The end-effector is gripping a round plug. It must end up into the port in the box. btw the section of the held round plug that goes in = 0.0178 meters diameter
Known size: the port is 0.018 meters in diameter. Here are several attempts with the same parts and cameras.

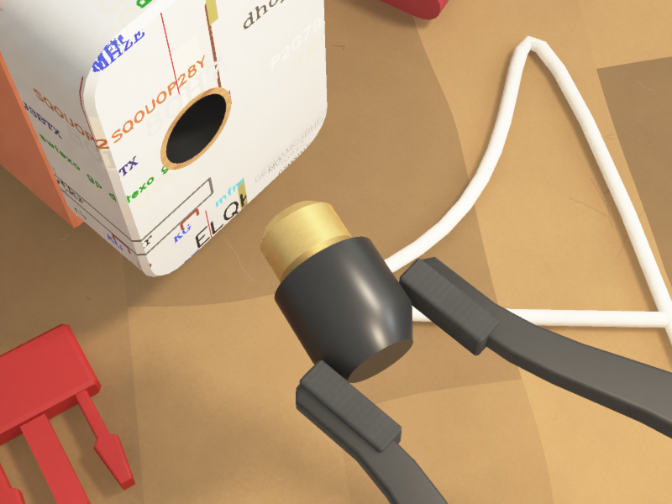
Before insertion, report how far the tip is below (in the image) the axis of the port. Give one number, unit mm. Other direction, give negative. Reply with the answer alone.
2.6

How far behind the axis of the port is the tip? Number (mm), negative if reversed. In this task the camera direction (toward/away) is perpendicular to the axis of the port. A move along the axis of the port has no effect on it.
6.8
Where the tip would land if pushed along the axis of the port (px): [200, 147]
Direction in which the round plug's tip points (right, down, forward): [-0.51, -0.79, 0.34]

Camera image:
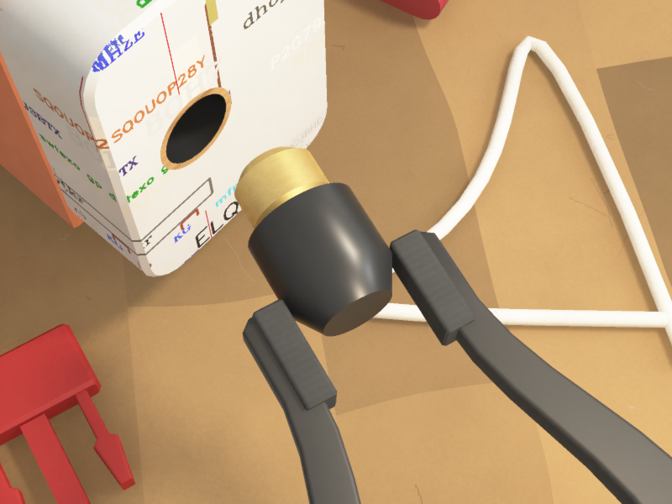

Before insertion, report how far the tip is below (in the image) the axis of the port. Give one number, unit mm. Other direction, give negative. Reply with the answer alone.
-3.0

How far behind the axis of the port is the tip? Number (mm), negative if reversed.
-6.7
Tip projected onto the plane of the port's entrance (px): [193, 108]
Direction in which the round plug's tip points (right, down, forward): [-0.50, -0.79, 0.35]

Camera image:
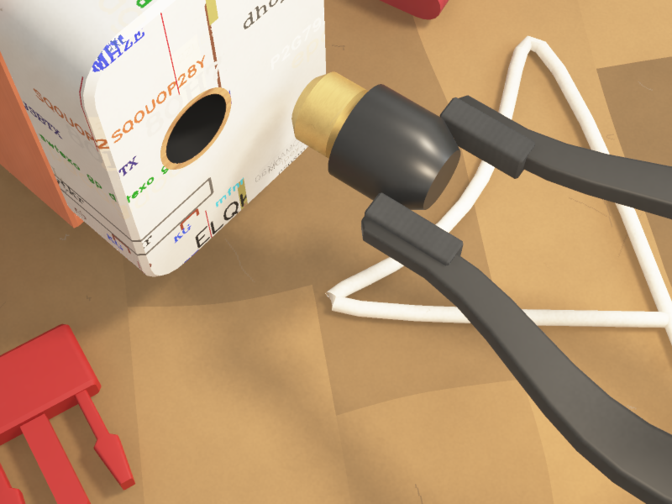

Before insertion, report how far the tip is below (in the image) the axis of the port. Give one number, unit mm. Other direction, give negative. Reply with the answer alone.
-20.0

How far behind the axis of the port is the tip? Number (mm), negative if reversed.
22.9
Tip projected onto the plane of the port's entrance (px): [286, 85]
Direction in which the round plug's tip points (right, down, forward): [-0.82, -0.51, 0.25]

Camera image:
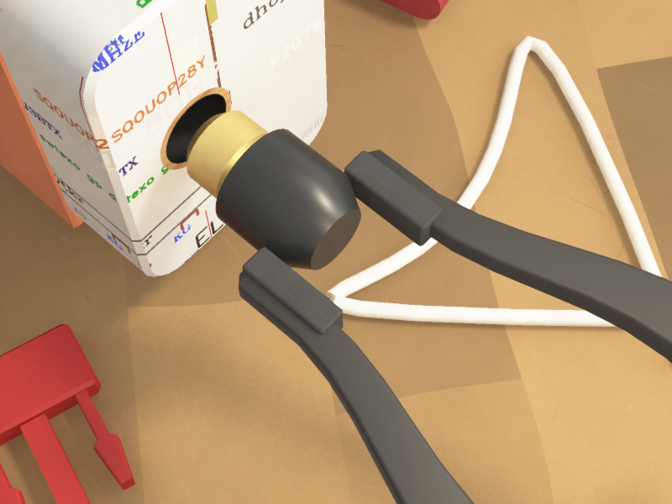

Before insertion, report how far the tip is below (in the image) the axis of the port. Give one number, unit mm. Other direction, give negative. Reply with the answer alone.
0.0

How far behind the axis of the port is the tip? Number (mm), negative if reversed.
0.0
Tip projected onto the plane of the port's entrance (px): [196, 129]
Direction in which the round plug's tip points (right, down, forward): [-0.74, -0.59, 0.31]

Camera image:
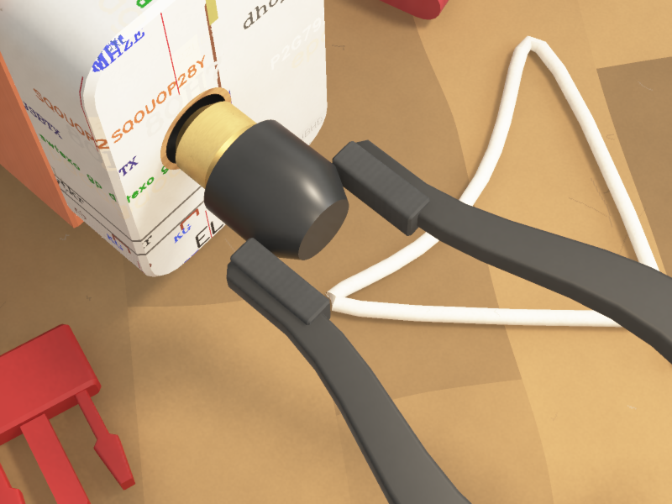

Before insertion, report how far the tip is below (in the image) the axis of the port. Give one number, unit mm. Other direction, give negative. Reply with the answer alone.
0.0

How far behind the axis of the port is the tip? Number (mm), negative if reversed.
0.0
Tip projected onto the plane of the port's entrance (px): [196, 129]
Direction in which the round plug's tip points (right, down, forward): [-0.74, -0.59, 0.31]

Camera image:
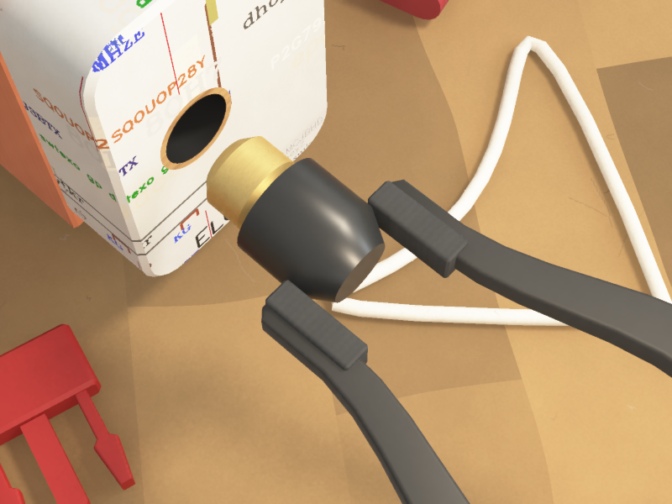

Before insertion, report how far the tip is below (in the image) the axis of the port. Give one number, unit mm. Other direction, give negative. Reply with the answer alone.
1.5

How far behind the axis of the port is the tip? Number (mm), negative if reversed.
-3.5
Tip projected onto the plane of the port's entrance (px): [186, 129]
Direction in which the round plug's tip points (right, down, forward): [-0.75, -0.62, 0.23]

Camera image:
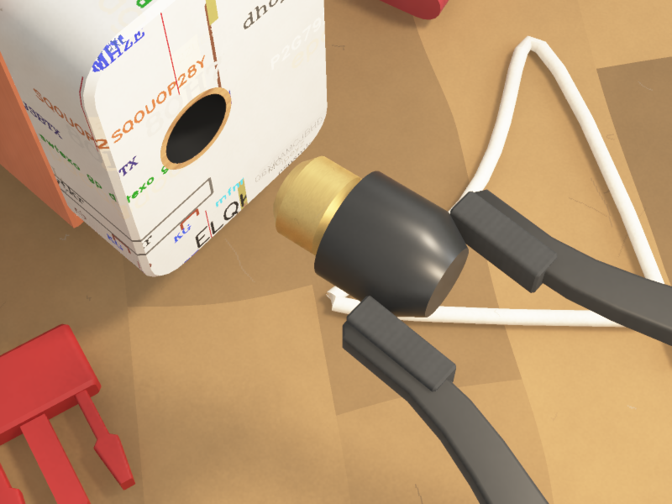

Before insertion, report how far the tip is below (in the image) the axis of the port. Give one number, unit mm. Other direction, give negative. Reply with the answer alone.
-2.5

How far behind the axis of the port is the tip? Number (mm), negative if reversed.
-8.4
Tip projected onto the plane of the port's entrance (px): [189, 108]
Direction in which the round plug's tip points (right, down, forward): [-0.82, -0.50, 0.27]

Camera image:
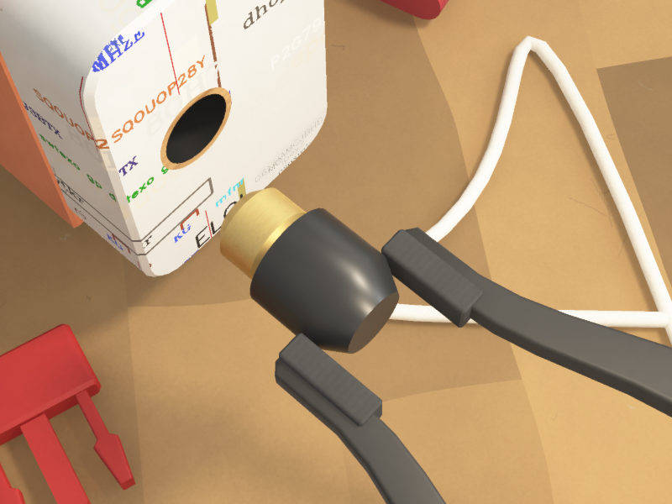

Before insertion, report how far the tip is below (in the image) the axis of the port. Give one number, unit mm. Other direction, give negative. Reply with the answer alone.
8.3

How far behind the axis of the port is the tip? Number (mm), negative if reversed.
-0.6
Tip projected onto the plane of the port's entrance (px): [171, 158]
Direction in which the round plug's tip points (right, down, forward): [-0.74, -0.59, 0.31]
